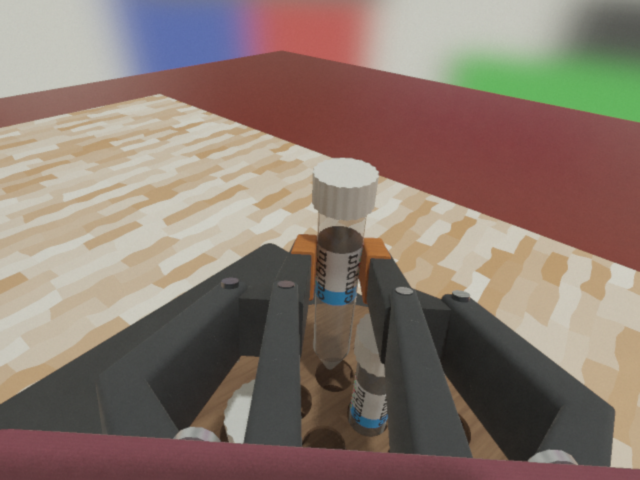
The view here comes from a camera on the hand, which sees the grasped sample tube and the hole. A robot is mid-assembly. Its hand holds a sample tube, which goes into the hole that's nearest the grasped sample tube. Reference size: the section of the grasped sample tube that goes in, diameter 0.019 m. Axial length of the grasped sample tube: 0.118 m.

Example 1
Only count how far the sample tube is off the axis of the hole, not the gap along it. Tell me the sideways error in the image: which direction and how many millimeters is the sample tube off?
Left, 3 mm

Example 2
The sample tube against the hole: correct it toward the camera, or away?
toward the camera

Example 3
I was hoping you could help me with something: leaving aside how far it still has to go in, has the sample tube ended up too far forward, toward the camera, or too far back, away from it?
back

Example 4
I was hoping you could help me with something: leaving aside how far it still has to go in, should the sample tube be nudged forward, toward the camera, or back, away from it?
forward
